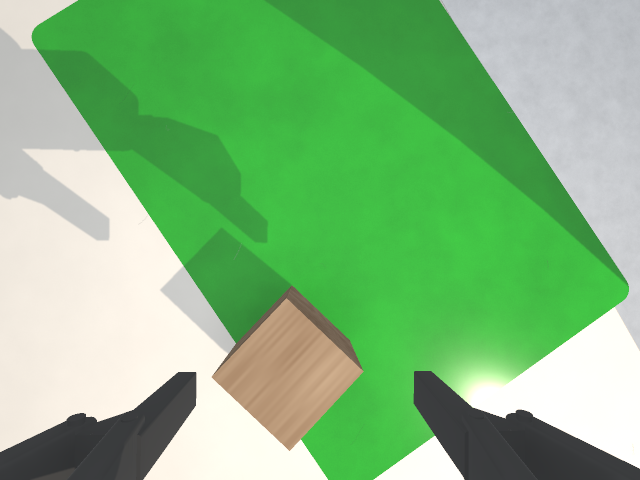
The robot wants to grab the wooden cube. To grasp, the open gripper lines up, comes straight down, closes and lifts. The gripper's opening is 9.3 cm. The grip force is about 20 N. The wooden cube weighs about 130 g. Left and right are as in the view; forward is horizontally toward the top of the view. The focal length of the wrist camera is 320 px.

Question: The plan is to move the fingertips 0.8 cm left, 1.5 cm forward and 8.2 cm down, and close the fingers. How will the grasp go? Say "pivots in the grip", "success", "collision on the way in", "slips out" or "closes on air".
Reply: slips out
